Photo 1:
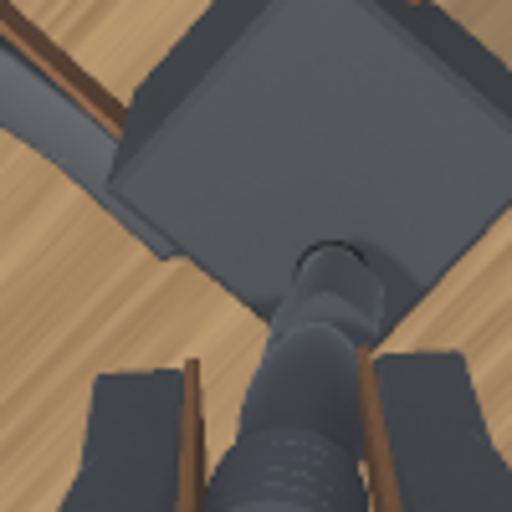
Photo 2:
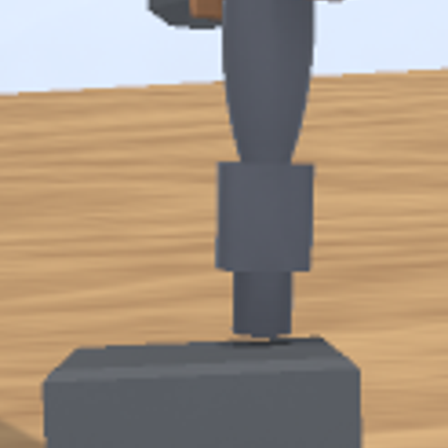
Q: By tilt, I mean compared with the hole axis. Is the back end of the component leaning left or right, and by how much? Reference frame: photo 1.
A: Left, 6°

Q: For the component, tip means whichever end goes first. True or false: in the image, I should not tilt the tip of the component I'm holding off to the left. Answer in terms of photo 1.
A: False
